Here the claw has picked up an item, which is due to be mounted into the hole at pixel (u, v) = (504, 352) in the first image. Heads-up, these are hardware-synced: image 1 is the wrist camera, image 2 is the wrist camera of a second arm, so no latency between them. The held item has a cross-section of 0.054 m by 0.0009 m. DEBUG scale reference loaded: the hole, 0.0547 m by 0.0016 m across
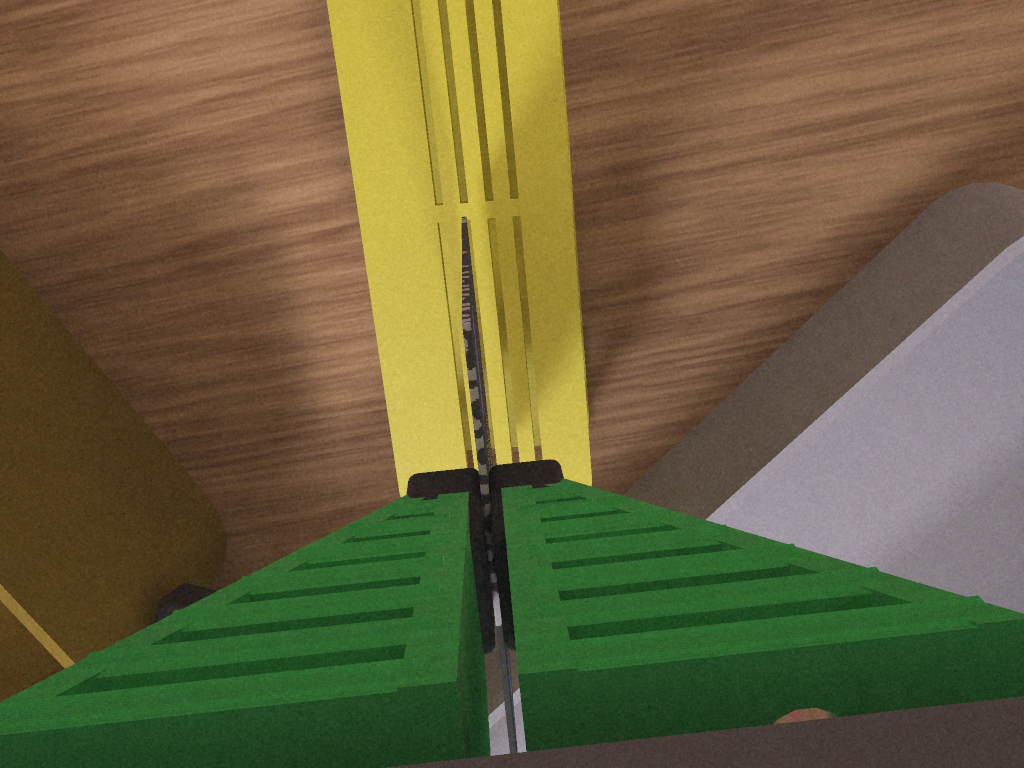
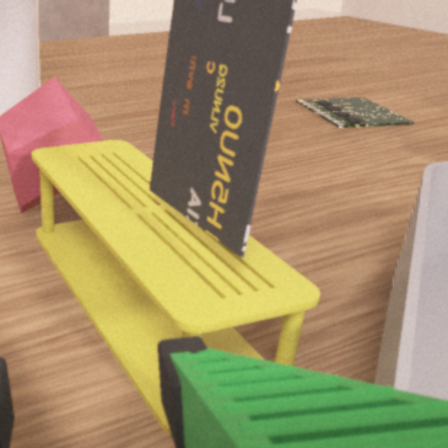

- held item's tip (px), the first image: [479, 355]
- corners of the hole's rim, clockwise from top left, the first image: [487, 222], [495, 221], [520, 470], [513, 471]
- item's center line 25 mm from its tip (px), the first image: [481, 393]
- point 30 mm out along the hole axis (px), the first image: [494, 407]
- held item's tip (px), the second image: [190, 220]
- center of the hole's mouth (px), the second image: [205, 245]
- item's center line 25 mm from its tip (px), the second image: [204, 131]
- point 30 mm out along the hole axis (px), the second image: [216, 144]
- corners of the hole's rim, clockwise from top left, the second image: [162, 210], [167, 209], [258, 289], [253, 290]
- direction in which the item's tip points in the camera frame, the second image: [-0.09, 0.89, 0.44]
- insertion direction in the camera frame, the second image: [-0.01, 0.85, 0.52]
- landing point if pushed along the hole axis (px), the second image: [188, 244]
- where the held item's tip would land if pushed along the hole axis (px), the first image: [482, 343]
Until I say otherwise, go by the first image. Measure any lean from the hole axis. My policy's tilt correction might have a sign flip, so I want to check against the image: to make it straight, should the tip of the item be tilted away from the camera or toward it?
The tip should be tilted toward the camera.
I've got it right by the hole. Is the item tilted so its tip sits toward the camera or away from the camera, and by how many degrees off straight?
Tip away from the camera, 4.8°
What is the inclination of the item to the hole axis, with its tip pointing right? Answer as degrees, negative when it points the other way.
-5.0
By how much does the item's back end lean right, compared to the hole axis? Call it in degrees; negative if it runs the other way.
5.0
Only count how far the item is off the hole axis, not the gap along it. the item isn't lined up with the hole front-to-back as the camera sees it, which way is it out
forward, toward the camera
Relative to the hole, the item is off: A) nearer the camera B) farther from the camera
A
